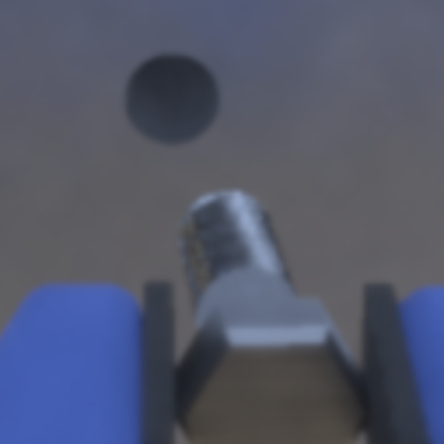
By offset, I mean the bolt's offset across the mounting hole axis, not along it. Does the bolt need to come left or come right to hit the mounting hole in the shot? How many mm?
Left, 3 mm
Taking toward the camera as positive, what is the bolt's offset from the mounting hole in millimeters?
-5 mm
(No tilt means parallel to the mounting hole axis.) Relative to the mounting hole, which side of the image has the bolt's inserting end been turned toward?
Left
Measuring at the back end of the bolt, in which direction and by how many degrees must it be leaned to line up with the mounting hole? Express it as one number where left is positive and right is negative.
+4°
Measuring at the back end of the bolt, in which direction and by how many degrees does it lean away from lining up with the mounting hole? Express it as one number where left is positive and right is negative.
-4°
